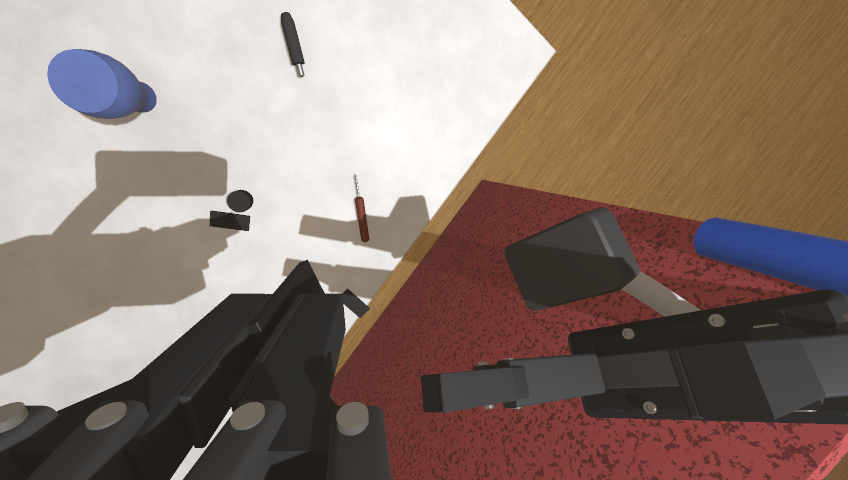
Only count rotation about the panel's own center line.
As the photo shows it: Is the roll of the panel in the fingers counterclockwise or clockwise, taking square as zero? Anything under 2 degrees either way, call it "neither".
Counterclockwise
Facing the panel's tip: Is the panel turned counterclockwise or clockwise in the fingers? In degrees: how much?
20 degrees clockwise
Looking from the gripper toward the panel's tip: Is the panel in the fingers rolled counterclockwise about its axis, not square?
Yes
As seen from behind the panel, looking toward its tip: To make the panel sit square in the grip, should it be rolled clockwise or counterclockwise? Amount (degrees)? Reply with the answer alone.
20 degrees clockwise
